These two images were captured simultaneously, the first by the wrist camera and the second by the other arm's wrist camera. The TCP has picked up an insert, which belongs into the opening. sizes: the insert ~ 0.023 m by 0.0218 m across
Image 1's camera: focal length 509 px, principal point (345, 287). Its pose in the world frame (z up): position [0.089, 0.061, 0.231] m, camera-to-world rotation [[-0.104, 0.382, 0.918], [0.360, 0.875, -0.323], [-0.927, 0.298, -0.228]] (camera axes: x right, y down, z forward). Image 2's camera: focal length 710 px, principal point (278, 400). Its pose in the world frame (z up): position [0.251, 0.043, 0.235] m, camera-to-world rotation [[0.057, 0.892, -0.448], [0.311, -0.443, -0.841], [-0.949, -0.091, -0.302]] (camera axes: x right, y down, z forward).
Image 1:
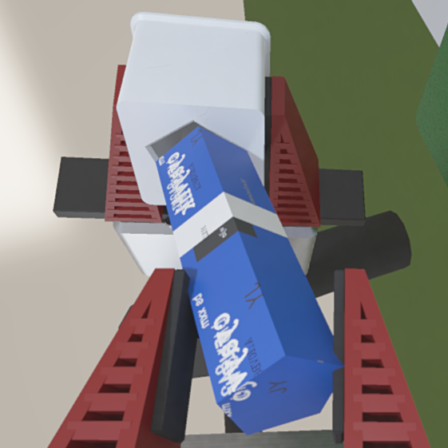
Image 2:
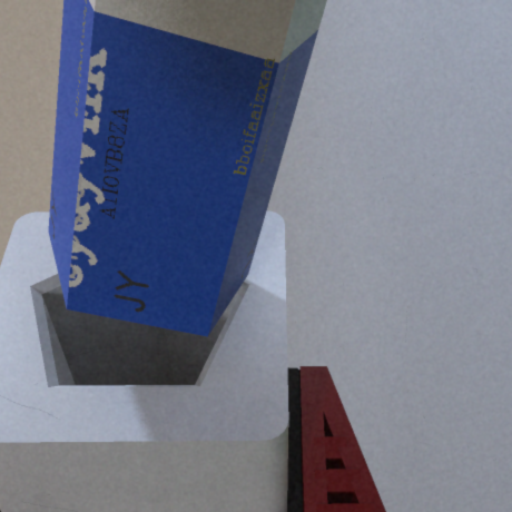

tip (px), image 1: (204, 168)
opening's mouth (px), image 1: (198, 161)
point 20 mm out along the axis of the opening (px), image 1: (192, 218)
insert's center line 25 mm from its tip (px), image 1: (225, 228)
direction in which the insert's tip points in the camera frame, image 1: [-0.37, -0.70, 0.62]
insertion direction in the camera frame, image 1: [-0.08, -0.84, 0.53]
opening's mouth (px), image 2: (135, 311)
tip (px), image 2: (148, 271)
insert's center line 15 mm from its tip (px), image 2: (170, 142)
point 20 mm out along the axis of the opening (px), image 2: (100, 158)
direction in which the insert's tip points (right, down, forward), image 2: [-0.27, 0.72, 0.64]
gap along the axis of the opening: 4.5 mm
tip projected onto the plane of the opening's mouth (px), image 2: (153, 299)
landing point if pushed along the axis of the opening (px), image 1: (205, 156)
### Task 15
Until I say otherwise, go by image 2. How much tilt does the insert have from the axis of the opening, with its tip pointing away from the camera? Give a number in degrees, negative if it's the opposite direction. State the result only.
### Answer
-7
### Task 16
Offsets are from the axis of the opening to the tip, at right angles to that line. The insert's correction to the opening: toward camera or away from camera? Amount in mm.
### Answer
Toward camera, 1.3 mm.
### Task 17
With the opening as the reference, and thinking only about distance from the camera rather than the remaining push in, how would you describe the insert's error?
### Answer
Further from the camera than the target
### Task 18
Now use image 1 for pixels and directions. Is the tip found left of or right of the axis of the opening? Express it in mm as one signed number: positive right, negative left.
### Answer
1.6
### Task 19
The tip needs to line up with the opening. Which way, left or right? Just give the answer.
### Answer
left
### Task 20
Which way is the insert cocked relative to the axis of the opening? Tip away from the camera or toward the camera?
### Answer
away
